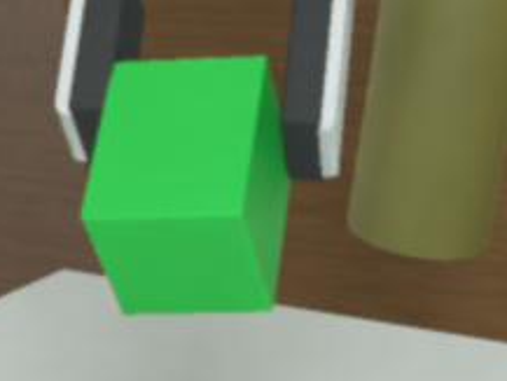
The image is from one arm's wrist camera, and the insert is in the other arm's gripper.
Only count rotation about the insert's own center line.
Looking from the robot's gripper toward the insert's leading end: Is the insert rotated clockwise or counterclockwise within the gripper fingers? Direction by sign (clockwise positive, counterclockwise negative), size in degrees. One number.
+8
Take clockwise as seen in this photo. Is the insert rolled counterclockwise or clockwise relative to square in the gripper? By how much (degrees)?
Counterclockwise, 8°
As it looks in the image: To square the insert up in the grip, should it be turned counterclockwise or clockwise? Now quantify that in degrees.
Clockwise, 8°
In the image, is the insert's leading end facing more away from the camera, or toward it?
Toward
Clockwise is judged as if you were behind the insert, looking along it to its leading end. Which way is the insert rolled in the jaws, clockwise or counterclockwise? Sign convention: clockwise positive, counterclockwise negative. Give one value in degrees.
+8
